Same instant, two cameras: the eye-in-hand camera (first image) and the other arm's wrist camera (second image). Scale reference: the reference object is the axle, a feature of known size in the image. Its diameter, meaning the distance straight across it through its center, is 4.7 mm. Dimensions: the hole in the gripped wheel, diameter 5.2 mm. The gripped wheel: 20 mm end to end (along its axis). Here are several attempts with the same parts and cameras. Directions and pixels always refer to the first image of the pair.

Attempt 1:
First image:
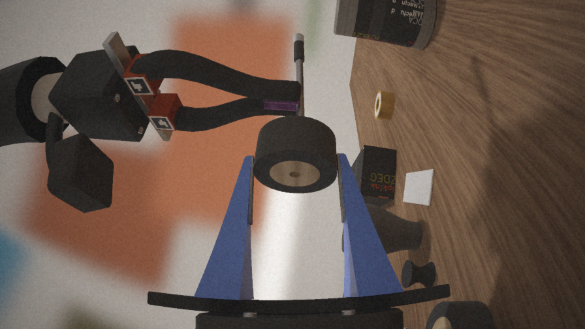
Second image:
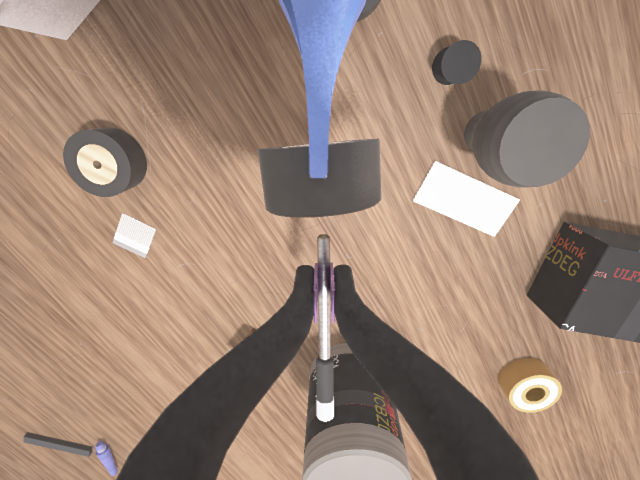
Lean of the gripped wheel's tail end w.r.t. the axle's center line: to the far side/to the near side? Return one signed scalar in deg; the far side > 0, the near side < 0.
-4

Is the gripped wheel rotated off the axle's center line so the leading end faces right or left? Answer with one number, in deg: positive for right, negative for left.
3

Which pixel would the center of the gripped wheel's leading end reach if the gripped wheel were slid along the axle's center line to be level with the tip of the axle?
(296, 122)

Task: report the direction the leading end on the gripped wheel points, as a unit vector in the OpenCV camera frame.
[0.06, -0.84, 0.53]

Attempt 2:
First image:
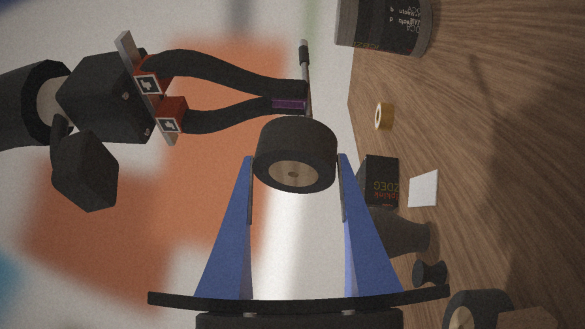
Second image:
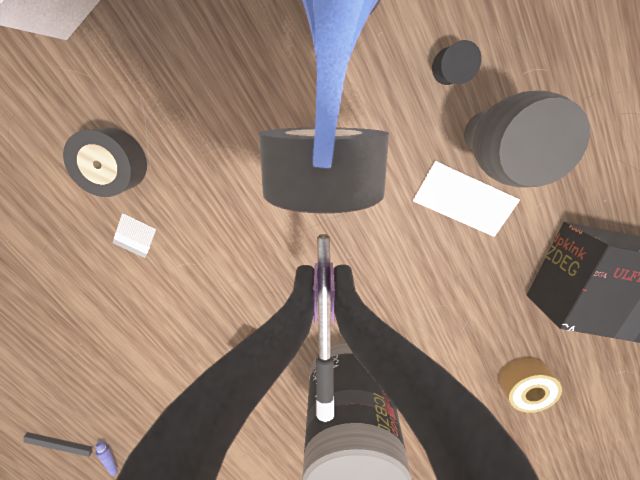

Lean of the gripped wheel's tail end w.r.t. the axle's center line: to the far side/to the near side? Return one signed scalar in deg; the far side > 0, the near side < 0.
0

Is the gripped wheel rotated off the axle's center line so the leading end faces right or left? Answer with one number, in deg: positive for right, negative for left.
9

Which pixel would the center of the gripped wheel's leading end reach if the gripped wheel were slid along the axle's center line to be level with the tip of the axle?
(297, 119)

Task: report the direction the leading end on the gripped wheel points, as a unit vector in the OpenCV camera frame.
[0.14, -0.84, 0.53]
